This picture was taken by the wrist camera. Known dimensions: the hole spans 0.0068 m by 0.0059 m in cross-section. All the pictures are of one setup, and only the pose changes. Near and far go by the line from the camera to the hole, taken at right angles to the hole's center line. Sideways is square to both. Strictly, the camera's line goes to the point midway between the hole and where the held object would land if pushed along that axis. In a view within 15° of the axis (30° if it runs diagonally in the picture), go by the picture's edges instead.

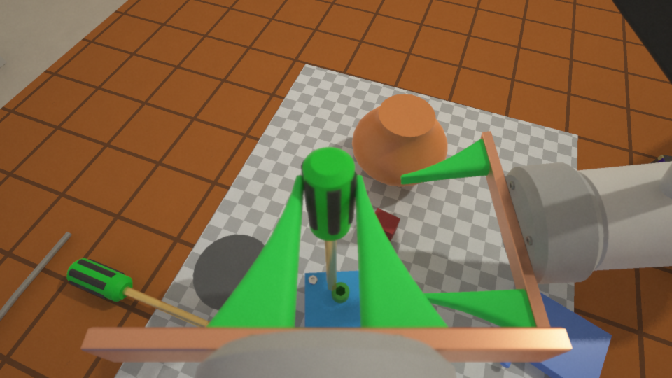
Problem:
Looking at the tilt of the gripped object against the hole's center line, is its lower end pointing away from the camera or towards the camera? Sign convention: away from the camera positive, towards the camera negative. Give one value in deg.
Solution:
-4.3

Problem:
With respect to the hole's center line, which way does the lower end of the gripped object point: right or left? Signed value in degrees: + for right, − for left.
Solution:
+0.7

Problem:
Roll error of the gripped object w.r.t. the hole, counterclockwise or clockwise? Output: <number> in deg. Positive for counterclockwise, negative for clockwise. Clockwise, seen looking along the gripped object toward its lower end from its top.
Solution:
+1.6

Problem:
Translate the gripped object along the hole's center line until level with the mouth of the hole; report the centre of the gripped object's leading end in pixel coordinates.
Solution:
[331, 288]

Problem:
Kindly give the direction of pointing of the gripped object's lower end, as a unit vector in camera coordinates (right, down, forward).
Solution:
[0.00, 0.58, 0.82]

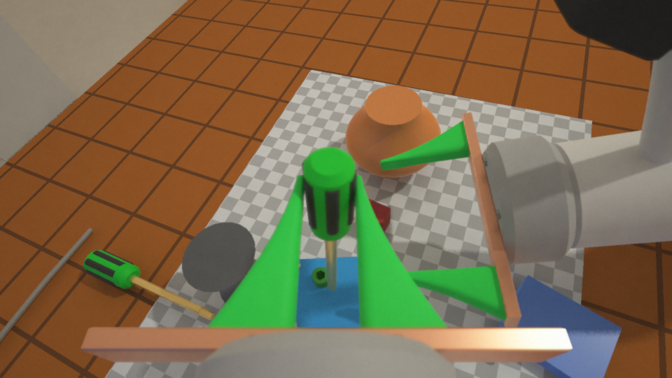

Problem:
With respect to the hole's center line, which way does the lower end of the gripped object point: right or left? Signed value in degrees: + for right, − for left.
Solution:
-6.4

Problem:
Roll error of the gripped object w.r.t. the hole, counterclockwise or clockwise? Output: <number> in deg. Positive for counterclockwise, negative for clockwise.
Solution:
0.0

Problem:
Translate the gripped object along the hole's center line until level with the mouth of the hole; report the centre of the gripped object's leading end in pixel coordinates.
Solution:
[332, 287]

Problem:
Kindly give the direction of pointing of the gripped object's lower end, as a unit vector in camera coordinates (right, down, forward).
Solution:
[0.00, 0.58, 0.82]

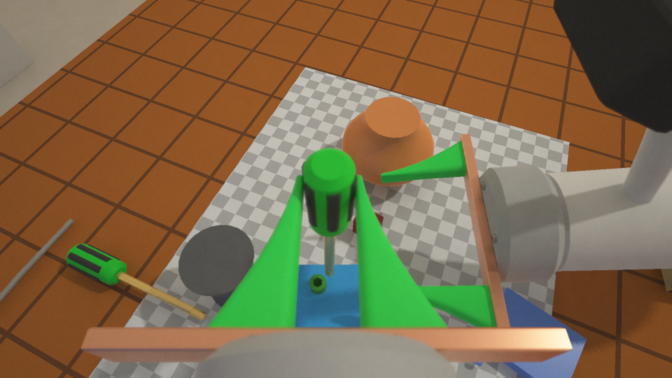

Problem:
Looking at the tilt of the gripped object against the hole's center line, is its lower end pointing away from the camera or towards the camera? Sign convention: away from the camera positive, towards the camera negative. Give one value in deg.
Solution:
+1.7

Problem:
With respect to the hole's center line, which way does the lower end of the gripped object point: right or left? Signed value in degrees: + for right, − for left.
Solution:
-1.0

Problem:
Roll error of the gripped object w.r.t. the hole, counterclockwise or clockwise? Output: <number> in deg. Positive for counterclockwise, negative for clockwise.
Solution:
+2.9

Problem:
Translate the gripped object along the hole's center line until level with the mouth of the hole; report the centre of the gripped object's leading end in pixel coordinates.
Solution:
[329, 277]

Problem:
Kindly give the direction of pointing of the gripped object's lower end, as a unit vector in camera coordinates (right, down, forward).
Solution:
[-0.02, 0.50, 0.86]
